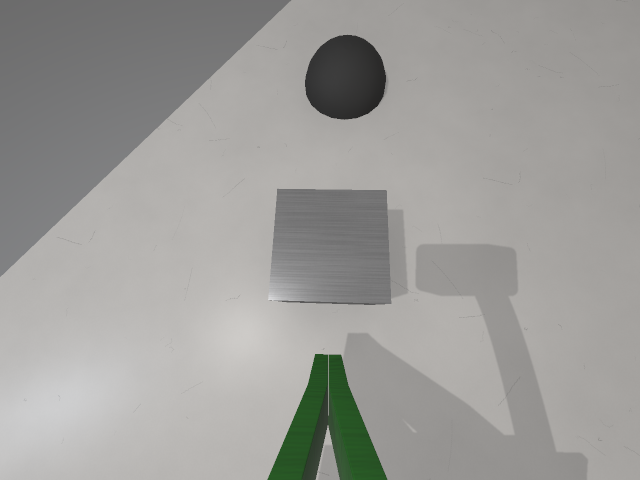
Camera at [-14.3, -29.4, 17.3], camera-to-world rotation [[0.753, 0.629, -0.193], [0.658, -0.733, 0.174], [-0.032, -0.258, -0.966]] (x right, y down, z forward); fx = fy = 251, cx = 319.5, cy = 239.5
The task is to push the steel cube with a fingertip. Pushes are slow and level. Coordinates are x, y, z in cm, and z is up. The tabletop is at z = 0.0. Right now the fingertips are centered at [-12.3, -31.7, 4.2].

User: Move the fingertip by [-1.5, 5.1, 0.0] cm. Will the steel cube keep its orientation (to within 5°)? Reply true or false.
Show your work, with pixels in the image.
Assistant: The push goes from [328, 373] to [369, 270].
In the image, it goes mostly up.
The center of mass is at [330, 254]. Projected to the push's height, it's at [330, 248].
The push's line passes right of the center of mass.
Pushing up, right of the center of mass, turns it counterclockwise.
Answer: false

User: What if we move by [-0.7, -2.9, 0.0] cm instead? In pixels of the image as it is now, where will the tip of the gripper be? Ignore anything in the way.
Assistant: [276, 414]

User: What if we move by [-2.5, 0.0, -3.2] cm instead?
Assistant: [297, 330]

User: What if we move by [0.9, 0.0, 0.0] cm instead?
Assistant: [343, 388]

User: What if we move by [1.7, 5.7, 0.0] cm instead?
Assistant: [428, 304]
